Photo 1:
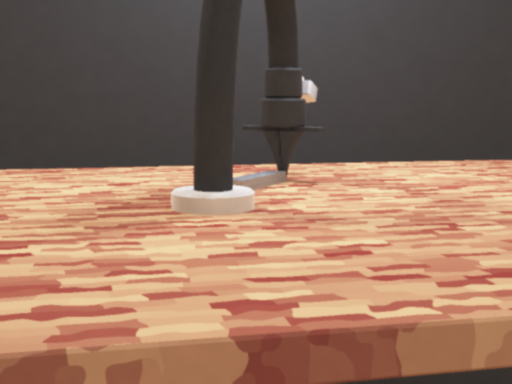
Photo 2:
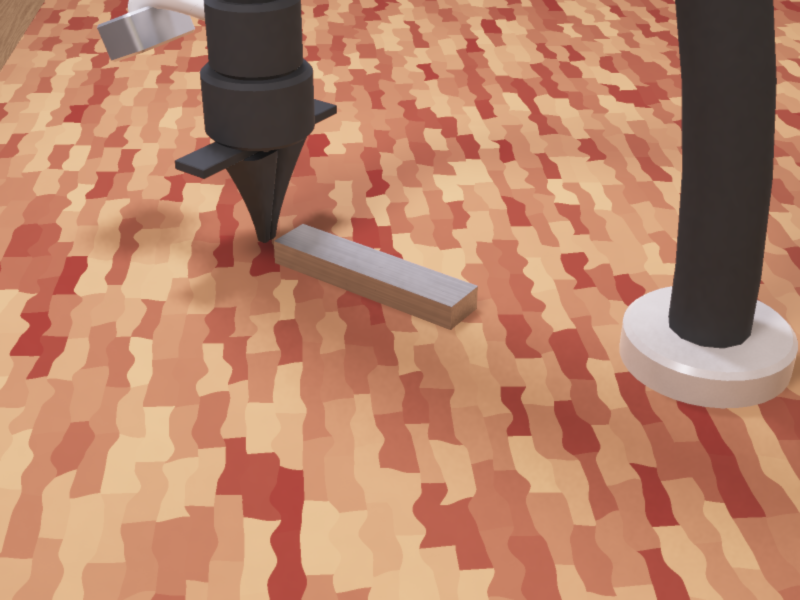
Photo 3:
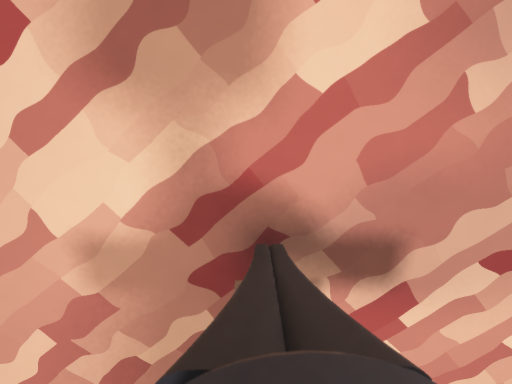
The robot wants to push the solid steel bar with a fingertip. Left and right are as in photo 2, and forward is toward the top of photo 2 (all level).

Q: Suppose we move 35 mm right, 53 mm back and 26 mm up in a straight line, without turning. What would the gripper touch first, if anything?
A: The solid steel bar
